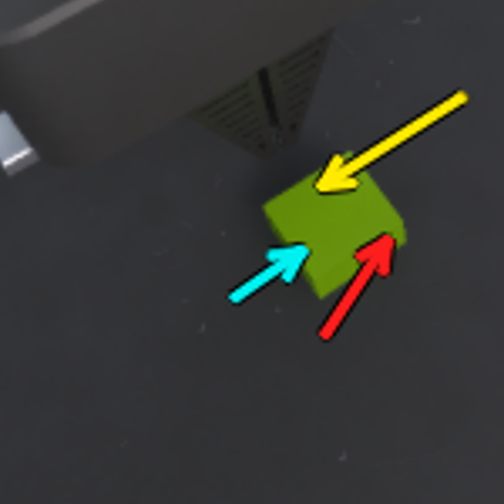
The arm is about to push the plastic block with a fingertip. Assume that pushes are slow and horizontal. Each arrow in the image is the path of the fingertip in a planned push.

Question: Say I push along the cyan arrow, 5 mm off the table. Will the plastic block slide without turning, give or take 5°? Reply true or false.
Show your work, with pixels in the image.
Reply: The push goes from [235, 297] to [301, 251].
In the image, it goes mostly right.
The center of mass is at [335, 224].
The push's line passes through the center of mass.
Pushing right, through the center of mass, slides it with almost no turn.
Answer: true
